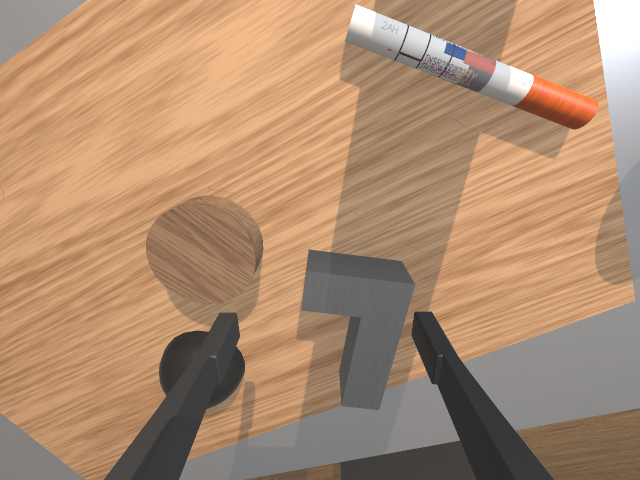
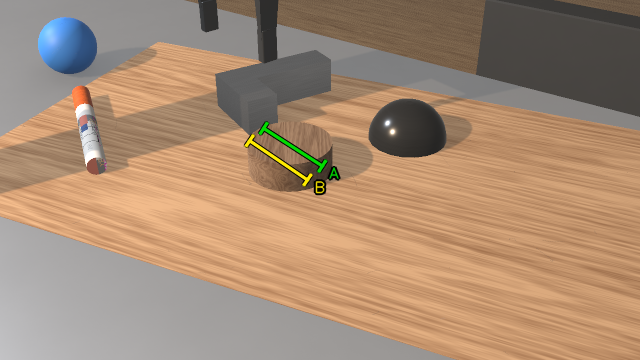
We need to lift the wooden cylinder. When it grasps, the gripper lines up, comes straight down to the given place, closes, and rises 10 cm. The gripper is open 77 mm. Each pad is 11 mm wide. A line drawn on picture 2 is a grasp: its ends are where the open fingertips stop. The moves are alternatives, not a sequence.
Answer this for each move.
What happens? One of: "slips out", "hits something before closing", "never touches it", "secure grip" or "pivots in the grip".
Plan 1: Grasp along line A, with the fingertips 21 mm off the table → secure grip
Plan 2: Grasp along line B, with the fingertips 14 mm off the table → secure grip
